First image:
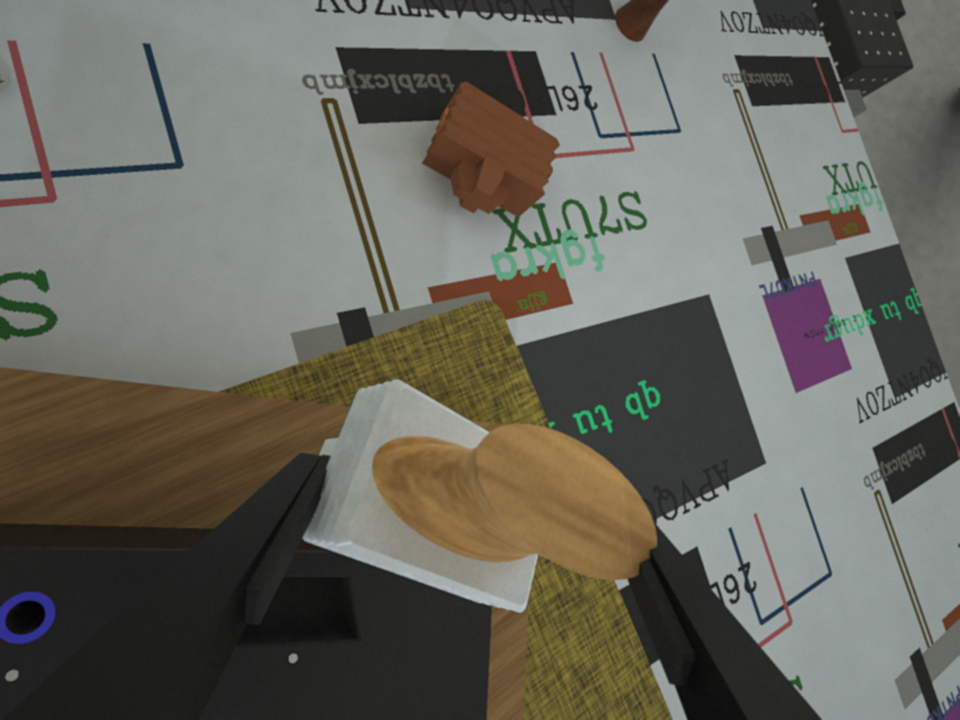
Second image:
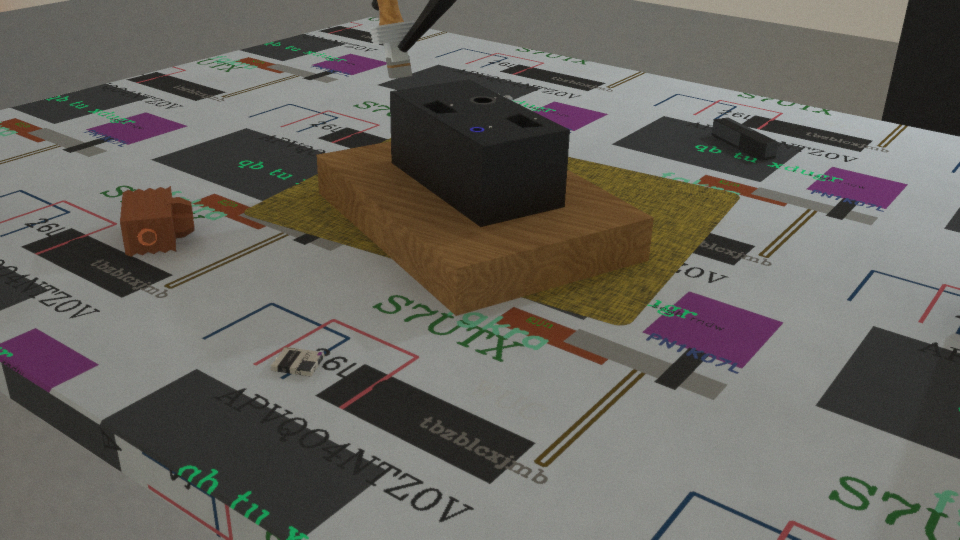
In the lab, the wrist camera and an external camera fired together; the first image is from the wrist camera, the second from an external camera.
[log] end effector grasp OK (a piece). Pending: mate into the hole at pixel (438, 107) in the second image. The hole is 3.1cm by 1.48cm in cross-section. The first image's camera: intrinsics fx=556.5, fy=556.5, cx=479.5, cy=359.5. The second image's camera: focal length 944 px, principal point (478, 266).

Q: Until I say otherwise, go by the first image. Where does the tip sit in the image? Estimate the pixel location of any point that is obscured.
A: (361, 497)
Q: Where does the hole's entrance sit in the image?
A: (298, 609)
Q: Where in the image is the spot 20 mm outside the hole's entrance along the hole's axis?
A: (310, 629)
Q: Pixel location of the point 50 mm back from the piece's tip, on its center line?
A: (521, 503)
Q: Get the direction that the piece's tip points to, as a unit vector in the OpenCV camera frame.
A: [-0.65, 0.17, 0.74]
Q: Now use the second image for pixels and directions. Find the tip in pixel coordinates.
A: (400, 77)
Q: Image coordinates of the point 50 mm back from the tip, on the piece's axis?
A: (388, 4)
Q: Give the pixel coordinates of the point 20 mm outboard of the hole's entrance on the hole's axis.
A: (438, 80)
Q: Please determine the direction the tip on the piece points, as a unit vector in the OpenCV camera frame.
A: [0.15, 0.96, 0.25]
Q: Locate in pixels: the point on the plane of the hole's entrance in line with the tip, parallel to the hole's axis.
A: (400, 110)
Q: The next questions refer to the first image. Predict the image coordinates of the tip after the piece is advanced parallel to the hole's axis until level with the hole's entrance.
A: (339, 494)
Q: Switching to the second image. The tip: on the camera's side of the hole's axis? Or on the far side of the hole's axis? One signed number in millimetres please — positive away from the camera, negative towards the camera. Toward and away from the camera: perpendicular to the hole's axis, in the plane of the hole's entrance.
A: -6.9
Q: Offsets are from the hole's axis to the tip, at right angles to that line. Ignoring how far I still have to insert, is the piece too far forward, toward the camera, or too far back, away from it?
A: It's too far forward.
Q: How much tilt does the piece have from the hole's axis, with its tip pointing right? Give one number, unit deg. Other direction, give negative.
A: 9
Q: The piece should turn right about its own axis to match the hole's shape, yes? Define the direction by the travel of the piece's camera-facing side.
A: yes
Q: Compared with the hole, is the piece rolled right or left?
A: left
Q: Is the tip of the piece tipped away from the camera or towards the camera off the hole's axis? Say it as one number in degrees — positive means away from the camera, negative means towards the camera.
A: -14
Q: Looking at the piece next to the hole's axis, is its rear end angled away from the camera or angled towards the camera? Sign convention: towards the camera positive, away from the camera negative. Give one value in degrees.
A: -14
